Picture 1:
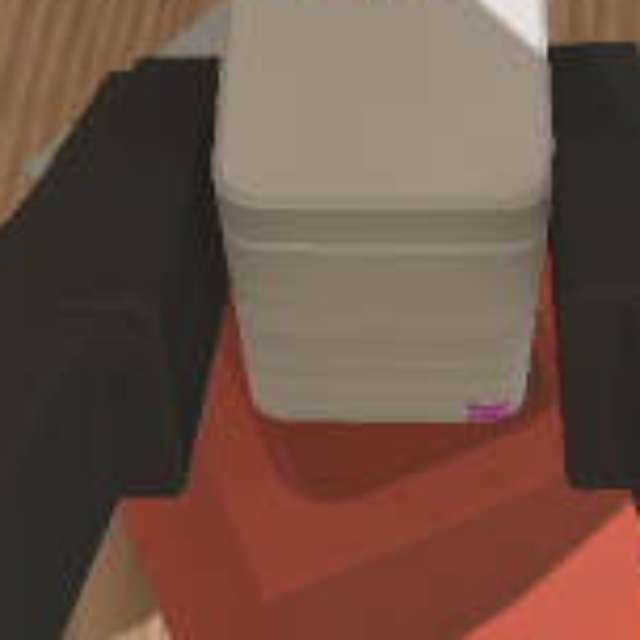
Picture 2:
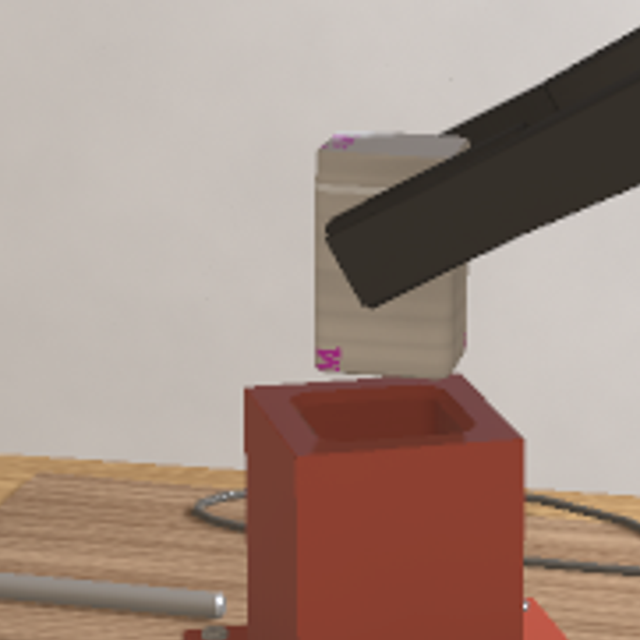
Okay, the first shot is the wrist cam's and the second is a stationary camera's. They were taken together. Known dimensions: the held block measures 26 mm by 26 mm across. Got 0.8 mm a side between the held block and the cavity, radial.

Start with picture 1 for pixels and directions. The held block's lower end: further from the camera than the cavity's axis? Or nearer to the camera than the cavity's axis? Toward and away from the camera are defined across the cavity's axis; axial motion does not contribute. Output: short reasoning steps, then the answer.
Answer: Picture 1: leading end at (387, 304), cavity at (381, 335)
Picture 2: leading end at (390, 361), cavity at (382, 412)
Let g be the gap along the axis, d the offset away from picture 1's camera, and s the offset to the right in picture 1
s ≈ 1.2 mm
In picture 1 it looks 2.9 mm out along the axis: 0.45 g + 0.89 d - 0.01 s = 2.9
In picture 2 it looks 9.7 mm out along the axis: 0.95 g + 0.31 s = 9.7
Solving: g = 9.8 mm, d = -1.7 mm
So: Nearer
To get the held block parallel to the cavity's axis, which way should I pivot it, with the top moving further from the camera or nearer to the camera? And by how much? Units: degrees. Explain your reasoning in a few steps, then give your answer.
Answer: If it were straight, the held block would be seen about 28° from end-on
It's seen about 27° from end-on
Its top leans 28 - 27 = 1° nearer to the camera, so its leading end points further from the camera
So: Further, 1°
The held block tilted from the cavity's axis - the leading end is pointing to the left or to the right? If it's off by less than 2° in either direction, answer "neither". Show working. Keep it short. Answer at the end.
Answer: Leading end at (387, 304)
30 mm back along its center line: (385, 141)
If it were straight, that would be at (361, 140)
The difference has a component of 23.0 px to the right
At about 11.92 px/mm, that's 23.0 / 11.92 = 1.9 mm
Its top leans asin(1.9 / 30) = 4° that way, so its leading end points to the left
So: Left
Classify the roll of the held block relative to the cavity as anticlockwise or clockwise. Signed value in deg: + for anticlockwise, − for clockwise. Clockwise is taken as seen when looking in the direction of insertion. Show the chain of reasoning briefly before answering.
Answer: Across its leading end, its midline runs from (261, 303) to (514, 304)
Matched to the cavity, that would run from (270, 348) to (501, 260)
So it's rolled about 24° clockwise
So: -24
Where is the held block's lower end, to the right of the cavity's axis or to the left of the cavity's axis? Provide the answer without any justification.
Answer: Right
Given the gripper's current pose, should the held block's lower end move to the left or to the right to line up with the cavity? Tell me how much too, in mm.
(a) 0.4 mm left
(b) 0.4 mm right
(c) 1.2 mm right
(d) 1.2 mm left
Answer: d
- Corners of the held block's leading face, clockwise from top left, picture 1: (267, 196), (510, 197), (518, 417), (256, 416)
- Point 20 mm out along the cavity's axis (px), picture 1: (364, 240)
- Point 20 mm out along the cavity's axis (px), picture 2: (381, 311)
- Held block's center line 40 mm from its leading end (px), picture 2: (394, 151)
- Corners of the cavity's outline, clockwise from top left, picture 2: (294, 395), (432, 386), (471, 428), (328, 439)
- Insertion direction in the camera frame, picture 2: [-0.04, 0.92, 0.38]
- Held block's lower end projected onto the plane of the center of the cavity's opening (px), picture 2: (391, 410)
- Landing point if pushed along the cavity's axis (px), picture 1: (395, 347)
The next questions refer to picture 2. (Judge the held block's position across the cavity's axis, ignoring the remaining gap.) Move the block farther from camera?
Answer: No
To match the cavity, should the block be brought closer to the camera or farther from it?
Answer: Closer
